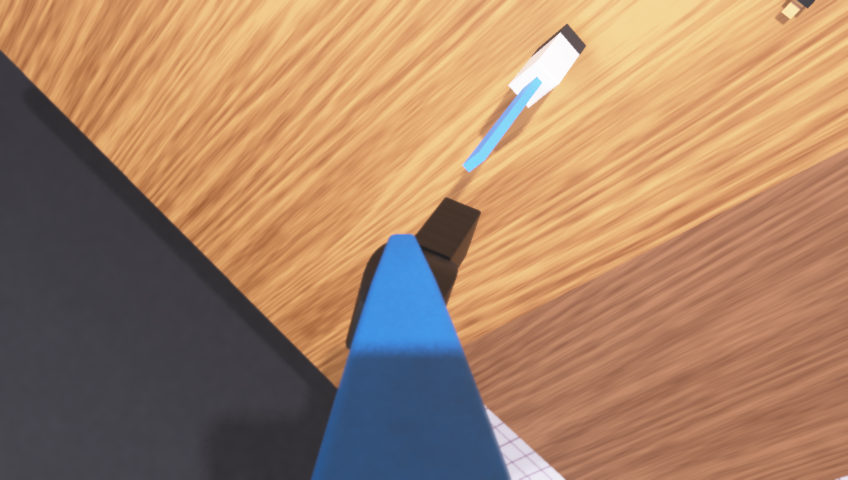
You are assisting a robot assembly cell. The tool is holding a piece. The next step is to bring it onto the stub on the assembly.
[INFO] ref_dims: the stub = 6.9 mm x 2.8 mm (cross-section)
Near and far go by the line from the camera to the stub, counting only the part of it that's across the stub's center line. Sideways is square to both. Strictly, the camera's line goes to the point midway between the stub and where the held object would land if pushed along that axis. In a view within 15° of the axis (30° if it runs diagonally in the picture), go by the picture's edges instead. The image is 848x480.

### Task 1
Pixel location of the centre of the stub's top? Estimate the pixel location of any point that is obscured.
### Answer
(473, 162)
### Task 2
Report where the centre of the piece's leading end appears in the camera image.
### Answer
(455, 227)
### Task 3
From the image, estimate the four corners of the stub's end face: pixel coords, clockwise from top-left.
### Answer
(462, 165), (478, 152), (484, 160), (468, 172)
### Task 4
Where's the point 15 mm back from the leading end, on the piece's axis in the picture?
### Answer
(436, 254)
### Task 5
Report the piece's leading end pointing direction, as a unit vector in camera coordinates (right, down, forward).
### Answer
[0.32, -0.43, 0.84]
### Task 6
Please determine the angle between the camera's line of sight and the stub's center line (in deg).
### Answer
36°
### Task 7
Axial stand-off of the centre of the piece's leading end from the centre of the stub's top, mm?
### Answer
35.4 mm
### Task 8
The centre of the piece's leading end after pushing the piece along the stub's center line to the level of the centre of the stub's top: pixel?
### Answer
(502, 160)
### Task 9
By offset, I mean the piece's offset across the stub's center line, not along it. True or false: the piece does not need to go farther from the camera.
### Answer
False
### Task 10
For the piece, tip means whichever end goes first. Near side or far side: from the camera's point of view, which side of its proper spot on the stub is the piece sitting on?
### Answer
Near side
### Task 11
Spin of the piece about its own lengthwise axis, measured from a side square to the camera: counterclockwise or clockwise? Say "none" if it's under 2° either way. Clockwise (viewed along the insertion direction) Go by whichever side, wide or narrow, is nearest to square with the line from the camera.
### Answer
Counterclockwise
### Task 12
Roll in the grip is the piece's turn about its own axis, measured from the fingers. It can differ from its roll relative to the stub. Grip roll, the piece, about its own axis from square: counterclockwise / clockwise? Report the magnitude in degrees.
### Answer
Clockwise, 15°
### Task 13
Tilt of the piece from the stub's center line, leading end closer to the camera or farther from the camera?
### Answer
Farther
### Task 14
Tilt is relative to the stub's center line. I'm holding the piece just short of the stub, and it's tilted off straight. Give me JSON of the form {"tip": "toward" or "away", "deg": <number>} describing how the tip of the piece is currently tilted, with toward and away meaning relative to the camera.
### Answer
{"tip": "away", "deg": 10}
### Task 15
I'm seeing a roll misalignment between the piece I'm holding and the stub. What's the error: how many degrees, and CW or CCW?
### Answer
30° CCW
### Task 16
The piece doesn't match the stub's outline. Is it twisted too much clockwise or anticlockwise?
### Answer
anticlockwise
